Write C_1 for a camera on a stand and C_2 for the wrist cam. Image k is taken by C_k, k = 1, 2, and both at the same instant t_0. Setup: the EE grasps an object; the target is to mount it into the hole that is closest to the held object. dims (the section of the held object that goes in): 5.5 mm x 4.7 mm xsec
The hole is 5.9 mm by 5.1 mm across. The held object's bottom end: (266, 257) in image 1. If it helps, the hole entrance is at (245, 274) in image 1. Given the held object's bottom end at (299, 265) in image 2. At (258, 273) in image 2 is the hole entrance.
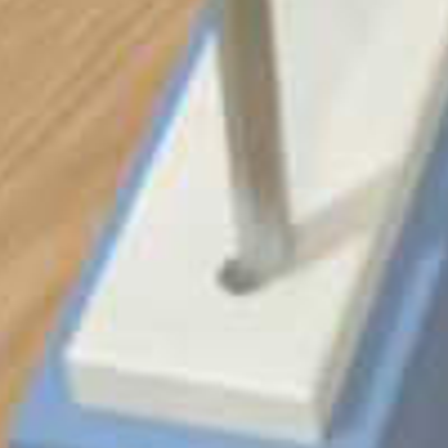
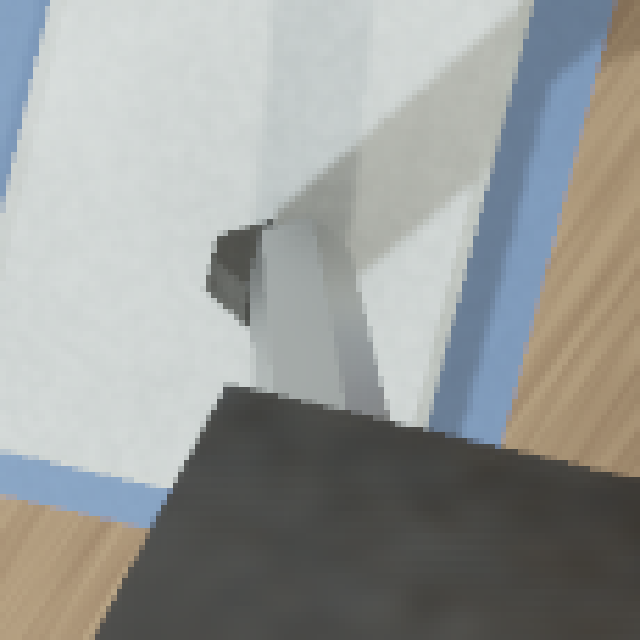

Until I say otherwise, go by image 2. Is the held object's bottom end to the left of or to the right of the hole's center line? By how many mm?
Right, 2 mm

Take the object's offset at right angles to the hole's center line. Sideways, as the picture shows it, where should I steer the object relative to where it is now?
Further left

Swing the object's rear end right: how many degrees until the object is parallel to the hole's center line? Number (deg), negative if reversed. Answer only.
-1

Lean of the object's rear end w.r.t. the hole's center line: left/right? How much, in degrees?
Right, 1°

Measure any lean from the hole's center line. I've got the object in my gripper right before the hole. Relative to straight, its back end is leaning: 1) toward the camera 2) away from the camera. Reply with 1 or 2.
1

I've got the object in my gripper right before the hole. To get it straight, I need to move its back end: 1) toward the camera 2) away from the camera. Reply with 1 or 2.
2

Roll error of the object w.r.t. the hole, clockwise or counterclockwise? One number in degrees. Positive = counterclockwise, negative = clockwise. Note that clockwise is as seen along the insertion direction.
0

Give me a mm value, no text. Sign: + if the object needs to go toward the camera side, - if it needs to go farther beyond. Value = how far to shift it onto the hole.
-1

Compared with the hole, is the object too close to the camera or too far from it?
Too close
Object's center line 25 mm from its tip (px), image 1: (246, 57)
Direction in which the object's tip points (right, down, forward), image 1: [-0.02, 0.78, 0.63]
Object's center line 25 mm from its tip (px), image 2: (317, 392)
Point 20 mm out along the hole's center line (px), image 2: (255, 415)
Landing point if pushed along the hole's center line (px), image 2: (299, 256)
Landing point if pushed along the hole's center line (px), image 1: (267, 266)

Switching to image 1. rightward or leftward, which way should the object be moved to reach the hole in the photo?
leftward

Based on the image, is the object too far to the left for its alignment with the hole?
No

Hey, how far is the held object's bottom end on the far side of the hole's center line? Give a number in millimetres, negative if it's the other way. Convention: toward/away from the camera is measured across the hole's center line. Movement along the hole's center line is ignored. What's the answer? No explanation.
0
